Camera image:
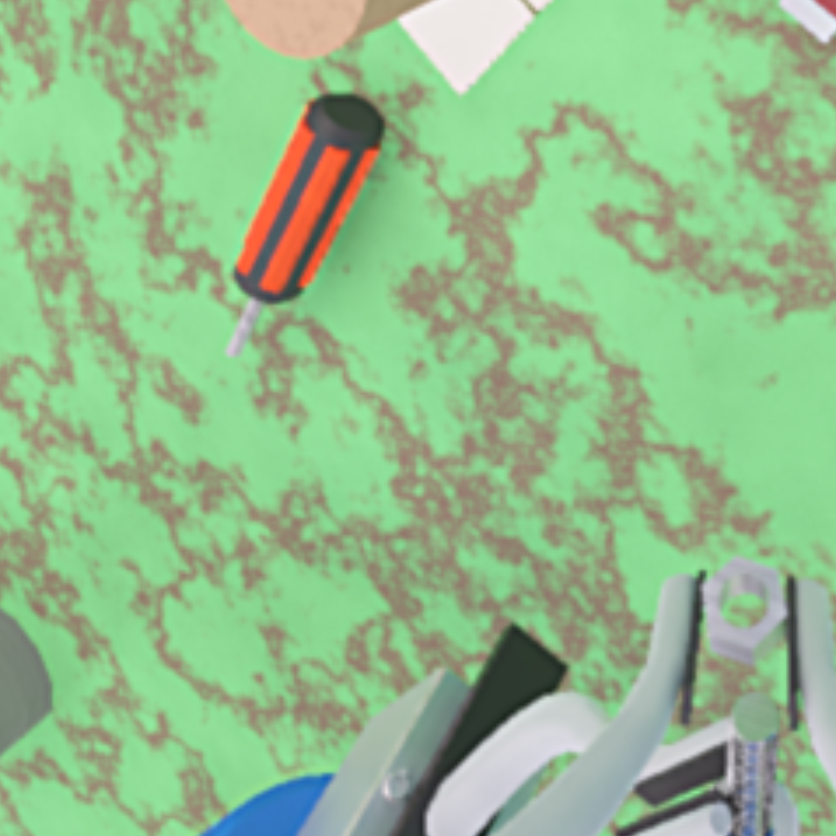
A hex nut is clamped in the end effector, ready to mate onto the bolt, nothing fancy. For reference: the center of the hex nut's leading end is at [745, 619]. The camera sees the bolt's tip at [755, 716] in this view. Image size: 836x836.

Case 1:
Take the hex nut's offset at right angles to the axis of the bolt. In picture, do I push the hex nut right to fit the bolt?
Yes

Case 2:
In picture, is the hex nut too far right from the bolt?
No

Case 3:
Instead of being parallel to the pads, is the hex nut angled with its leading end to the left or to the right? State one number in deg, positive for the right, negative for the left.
3.1

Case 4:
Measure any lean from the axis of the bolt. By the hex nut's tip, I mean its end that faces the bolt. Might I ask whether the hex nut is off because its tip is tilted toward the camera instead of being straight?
No

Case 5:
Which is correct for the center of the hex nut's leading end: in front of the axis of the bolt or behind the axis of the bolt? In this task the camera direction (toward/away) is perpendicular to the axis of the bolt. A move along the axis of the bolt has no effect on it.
behind

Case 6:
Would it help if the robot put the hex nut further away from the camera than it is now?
No

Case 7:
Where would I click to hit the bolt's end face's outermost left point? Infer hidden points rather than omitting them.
[730, 715]

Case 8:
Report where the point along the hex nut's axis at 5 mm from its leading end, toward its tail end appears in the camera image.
[743, 601]

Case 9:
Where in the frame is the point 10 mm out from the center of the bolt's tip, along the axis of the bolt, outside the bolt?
[758, 665]

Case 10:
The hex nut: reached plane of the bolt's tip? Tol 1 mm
yes

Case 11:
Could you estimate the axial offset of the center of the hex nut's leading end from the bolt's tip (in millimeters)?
0.9 mm

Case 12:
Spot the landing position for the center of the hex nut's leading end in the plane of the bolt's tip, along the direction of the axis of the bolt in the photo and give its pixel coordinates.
[745, 624]

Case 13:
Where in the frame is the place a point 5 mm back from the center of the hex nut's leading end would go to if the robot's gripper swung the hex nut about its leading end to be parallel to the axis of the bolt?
[746, 594]

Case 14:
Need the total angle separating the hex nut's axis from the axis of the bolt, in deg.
9.2°
